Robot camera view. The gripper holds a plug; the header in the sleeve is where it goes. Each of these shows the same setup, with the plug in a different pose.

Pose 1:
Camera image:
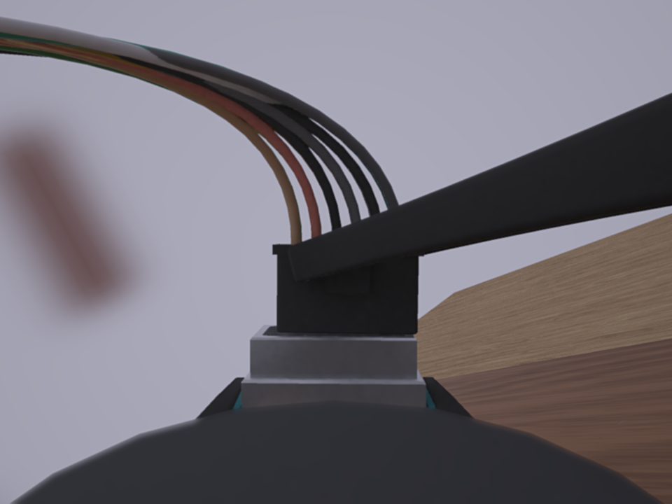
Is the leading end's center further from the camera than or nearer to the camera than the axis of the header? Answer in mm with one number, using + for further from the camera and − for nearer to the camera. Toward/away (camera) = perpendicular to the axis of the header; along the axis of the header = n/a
0.1

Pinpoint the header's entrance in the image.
[334, 330]

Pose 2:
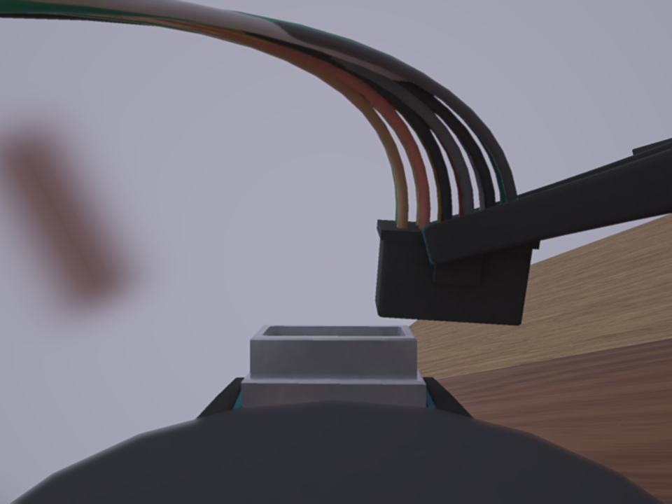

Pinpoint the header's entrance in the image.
[334, 330]

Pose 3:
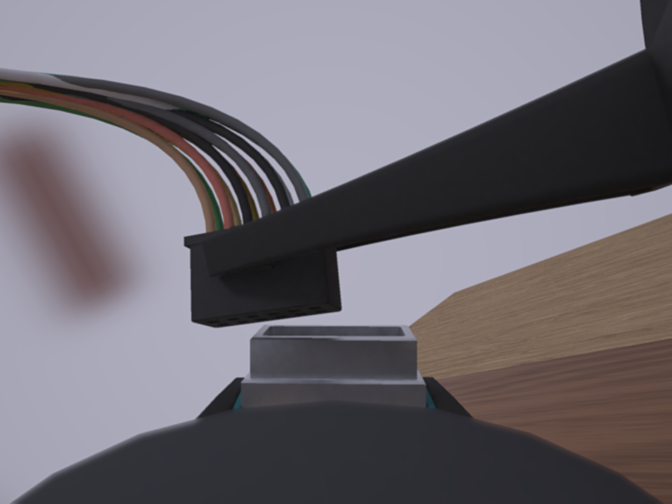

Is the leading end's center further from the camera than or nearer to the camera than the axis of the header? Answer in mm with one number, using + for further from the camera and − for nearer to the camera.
-5.0

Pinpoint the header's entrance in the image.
[334, 330]

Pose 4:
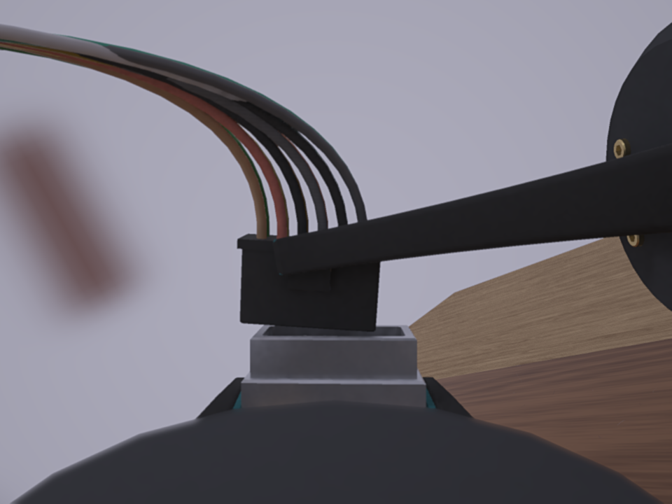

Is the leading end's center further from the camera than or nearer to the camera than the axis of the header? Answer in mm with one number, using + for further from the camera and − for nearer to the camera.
3.6

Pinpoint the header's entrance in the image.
[334, 330]

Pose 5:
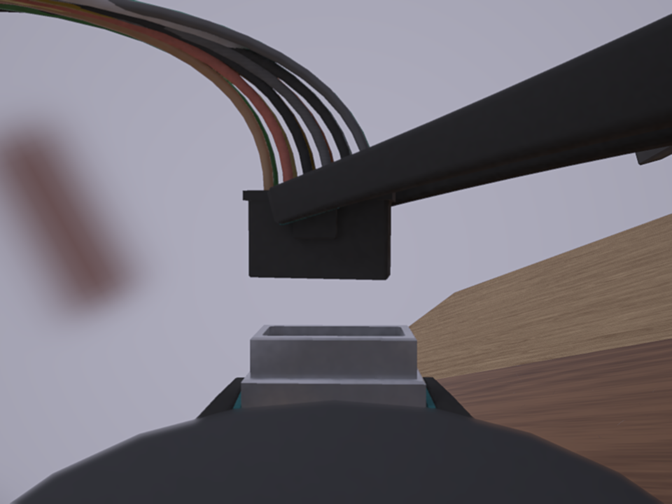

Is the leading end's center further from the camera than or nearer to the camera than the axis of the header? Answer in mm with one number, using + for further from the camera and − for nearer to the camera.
0.2

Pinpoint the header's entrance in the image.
[334, 330]

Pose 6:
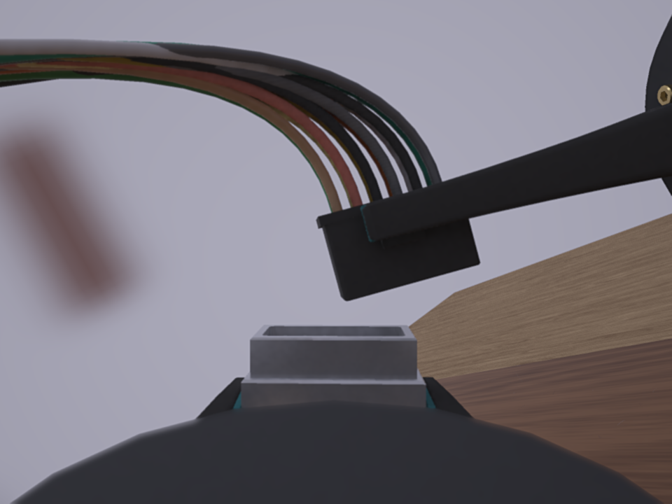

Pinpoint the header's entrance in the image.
[334, 330]
